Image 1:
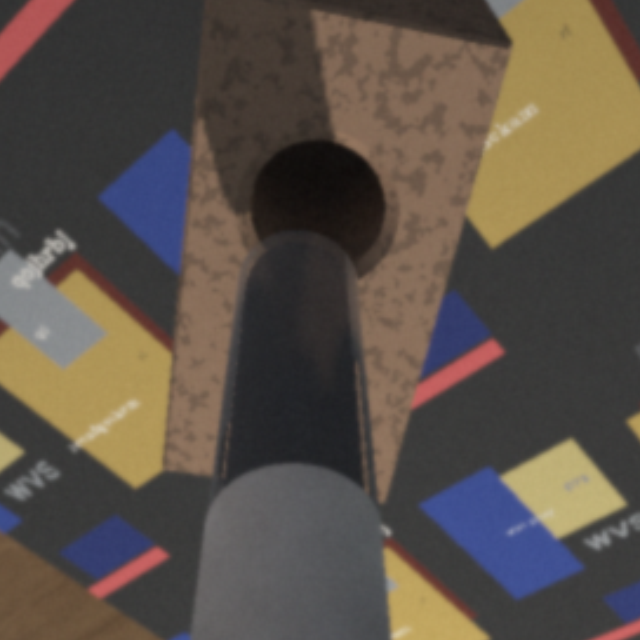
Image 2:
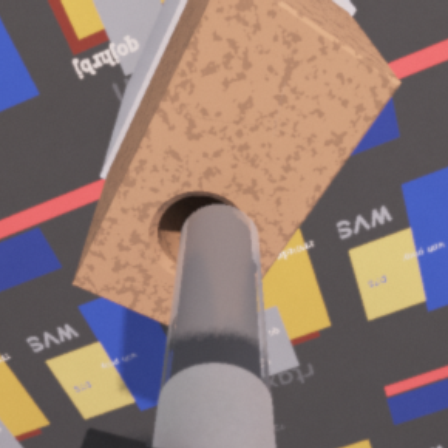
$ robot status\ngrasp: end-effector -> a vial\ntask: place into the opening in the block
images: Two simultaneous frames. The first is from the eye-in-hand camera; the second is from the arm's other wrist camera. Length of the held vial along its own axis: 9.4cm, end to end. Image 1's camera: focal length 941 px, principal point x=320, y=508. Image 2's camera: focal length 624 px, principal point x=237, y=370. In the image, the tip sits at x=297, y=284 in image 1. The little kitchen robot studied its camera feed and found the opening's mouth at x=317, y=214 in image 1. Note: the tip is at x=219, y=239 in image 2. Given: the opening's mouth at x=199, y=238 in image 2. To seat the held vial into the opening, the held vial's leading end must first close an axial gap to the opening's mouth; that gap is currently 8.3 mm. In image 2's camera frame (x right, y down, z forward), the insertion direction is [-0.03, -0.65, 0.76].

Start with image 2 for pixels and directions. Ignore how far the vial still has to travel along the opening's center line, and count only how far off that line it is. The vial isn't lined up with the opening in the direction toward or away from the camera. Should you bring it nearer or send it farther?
Farther
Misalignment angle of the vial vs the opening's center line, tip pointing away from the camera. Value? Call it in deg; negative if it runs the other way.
2
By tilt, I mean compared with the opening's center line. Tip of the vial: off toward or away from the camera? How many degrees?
Away, 2°
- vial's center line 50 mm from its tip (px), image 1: x=293, y=564
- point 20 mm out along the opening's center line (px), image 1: x=313, y=283
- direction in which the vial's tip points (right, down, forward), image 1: [-0.01, -0.63, 0.77]
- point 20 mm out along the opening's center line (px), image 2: x=197, y=294
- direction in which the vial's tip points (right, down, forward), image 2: [-0.01, -0.63, 0.77]
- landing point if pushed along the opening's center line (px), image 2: x=219, y=218
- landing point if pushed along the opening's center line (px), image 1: x=300, y=256
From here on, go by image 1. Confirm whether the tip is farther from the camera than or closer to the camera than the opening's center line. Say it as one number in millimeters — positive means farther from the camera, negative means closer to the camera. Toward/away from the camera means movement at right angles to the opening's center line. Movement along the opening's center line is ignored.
5.7
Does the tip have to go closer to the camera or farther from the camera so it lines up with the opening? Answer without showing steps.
closer
